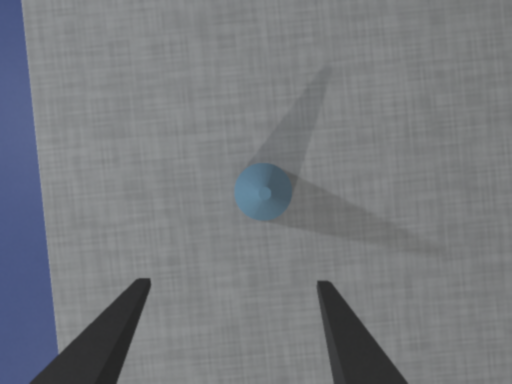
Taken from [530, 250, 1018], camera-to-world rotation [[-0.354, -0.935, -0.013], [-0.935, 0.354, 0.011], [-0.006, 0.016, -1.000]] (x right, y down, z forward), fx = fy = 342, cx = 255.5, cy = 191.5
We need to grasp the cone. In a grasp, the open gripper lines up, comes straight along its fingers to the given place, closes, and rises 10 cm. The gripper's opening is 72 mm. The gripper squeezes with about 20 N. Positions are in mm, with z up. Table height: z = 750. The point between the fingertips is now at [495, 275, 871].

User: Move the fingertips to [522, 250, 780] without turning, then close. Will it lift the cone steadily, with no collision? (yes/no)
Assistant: yes
